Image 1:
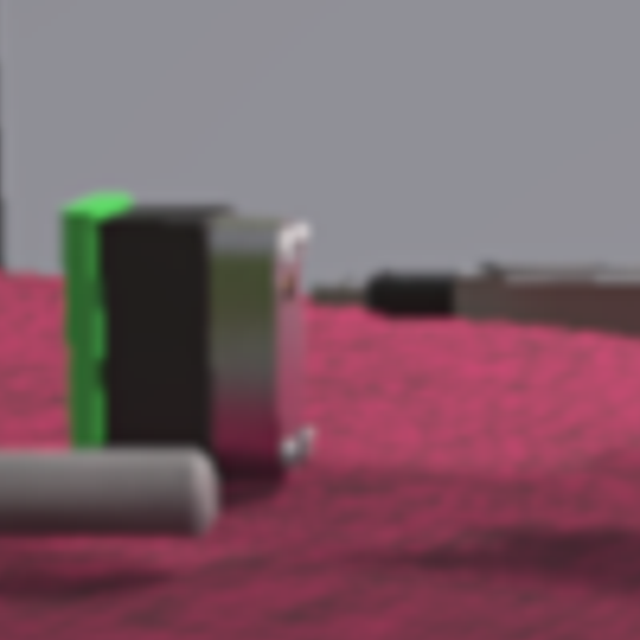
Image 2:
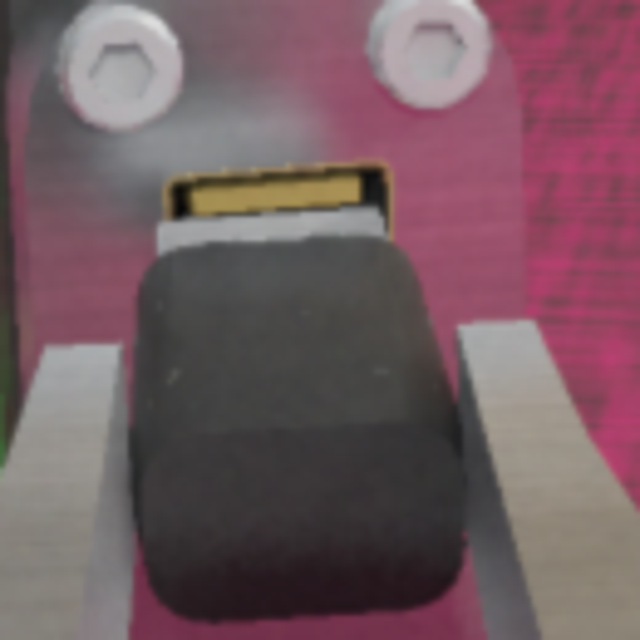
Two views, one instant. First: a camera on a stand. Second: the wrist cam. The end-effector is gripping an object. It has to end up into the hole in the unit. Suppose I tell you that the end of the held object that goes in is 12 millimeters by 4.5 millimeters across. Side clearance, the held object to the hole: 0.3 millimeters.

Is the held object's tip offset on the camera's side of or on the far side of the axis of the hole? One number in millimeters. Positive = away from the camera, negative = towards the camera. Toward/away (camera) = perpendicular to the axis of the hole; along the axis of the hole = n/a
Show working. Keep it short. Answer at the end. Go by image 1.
Image 1: tip at (318, 291), hole at (289, 288)
Image 2: tip at (271, 253), hole at (279, 215)
Let g be the gap along the axis, d the offset away from image 1's camera, and s the offset downward in image 1
s ≈ 0.5 mm
In image 1 it looks 6.0 mm out along the axis: 0.98 g + 0.18 d = 6.0
In image 2 it looks -1.5 mm across the axis (right is positive): 0.8 d - 0.61 s = -1.5
Solving: g = 6.4 mm, d = -1.5 mm
Answer: -1.5
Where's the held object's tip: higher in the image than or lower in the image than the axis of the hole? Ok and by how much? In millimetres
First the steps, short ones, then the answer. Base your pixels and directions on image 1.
Tip at (318, 291), hole at (289, 288)
Gap along the axis ≈ 6.3 mm
Pushed straight in, it lands at (288, 291)
Its miss has a component of 2.4 px down in the image
Scale that way ≈ 4.82 px/mm
Offset = 2.4 / 4.82 = 0.5 mm
Answer: 0.5 mm lower
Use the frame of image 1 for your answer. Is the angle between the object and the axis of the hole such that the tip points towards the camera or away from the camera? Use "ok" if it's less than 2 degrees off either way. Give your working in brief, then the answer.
If it were straight, the object would be seen about 80° from end-on
It's seen about 72° from end-on
Its rear end leans 80 - 72 = 8° towards the camera, so its tip points away from the camera
Answer: away
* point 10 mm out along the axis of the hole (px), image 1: (337, 289)
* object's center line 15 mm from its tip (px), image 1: (388, 294)
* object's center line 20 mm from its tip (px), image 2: (285, 372)
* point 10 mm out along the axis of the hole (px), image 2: (311, 265)
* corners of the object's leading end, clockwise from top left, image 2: (158, 220), (378, 206), (383, 286), (163, 300)
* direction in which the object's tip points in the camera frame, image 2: [-0.02, -0.17, 0.99]
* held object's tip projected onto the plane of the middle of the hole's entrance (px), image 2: (252, 222)
